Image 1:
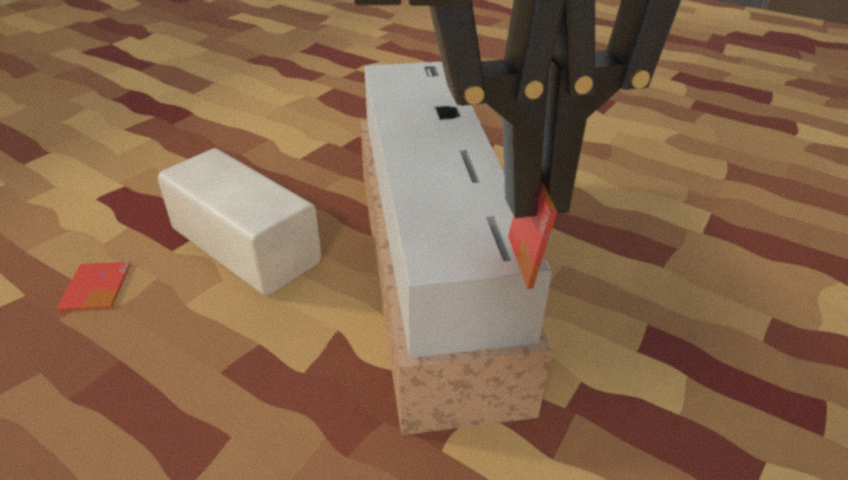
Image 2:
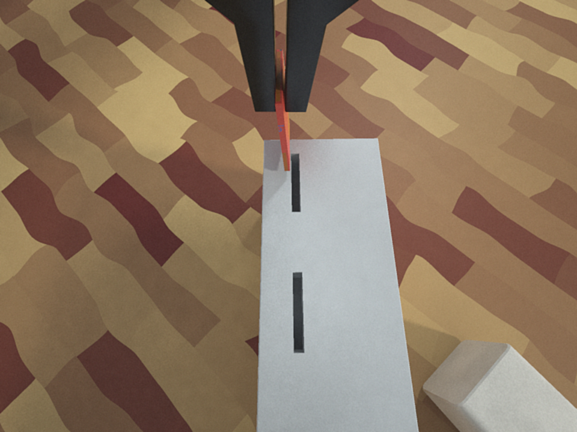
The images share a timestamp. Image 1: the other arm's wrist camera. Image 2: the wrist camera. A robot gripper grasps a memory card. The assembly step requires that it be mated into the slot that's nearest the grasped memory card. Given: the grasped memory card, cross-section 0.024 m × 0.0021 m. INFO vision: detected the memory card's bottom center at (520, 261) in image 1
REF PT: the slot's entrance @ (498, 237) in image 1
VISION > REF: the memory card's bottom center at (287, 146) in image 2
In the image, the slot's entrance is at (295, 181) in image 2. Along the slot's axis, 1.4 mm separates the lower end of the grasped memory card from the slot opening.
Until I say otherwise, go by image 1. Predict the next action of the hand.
Tilt the memory card's rear end 5° left and 4° away from the camera, pivoting on its bottom. Move the memory card 8 mm left and 13 mm away from the camera. Then push it straight in.
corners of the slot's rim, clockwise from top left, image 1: (485, 216), (494, 215), (513, 260), (503, 261)
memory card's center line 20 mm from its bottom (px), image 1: (532, 215)
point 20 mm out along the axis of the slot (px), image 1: (504, 189)
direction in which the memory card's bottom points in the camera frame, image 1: [-0.08, 0.72, 0.69]
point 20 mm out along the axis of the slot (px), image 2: (296, 152)
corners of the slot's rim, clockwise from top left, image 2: (290, 153), (299, 153), (300, 211), (291, 212)
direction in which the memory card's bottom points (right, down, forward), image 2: [0.07, 0.43, 0.90]
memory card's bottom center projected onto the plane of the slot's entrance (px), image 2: (287, 148)
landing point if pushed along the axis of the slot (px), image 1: (519, 265)

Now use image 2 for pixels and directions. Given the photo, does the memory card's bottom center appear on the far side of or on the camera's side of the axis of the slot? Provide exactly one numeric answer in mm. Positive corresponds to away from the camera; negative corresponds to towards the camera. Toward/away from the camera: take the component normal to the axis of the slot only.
15
